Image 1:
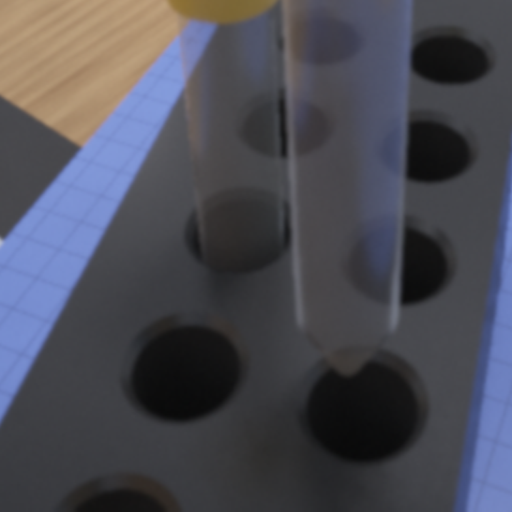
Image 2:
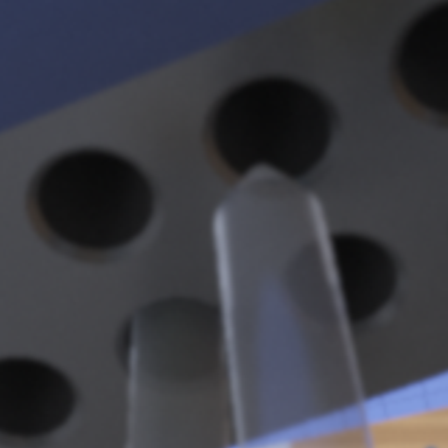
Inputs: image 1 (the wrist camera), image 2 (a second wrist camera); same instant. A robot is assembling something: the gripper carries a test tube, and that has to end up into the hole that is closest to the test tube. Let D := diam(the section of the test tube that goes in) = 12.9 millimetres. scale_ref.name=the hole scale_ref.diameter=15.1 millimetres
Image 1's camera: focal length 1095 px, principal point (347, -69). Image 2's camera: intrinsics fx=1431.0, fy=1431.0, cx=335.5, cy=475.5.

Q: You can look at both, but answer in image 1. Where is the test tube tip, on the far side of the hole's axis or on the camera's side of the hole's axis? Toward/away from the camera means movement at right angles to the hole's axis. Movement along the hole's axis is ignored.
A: Far side
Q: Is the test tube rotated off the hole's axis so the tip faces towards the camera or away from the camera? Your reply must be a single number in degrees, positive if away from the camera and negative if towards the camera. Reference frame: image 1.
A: +3.0
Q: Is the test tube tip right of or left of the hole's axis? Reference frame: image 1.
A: Left
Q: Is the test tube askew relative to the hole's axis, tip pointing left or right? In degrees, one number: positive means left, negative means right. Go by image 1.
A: 0.0
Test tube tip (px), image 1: (347, 364)
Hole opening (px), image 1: (362, 403)
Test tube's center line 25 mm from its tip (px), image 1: (347, 242)
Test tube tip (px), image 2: (261, 177)
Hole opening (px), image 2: (273, 137)
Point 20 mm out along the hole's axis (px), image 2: (280, 225)
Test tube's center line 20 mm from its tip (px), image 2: (276, 264)
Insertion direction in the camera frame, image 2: [-0.08, -0.68, 0.73]
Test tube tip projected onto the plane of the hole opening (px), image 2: (260, 162)
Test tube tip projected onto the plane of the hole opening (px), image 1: (347, 380)
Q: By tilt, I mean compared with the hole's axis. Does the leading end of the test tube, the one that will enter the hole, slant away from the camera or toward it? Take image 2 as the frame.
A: away
